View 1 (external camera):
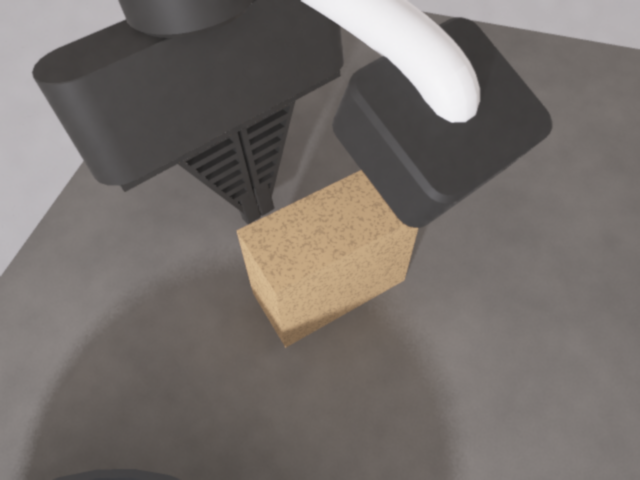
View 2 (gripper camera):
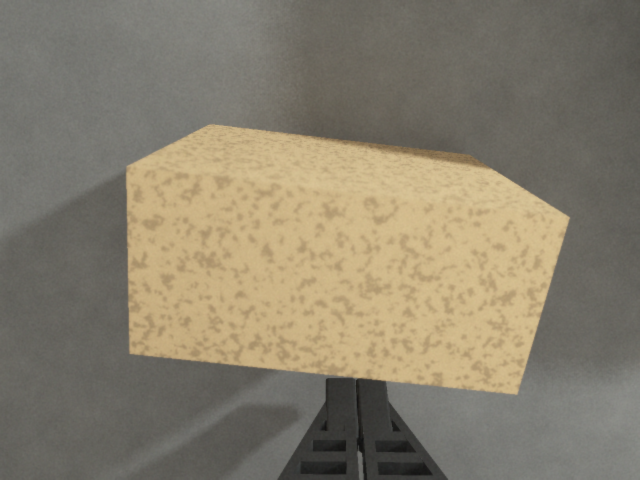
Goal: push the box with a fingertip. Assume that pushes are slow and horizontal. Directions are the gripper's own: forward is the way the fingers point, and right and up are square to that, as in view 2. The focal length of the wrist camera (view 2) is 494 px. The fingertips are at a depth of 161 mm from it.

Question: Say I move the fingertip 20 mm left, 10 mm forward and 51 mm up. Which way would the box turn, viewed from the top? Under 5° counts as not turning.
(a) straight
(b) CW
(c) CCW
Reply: b

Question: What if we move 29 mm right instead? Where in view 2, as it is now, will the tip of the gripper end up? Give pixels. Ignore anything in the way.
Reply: (444, 386)
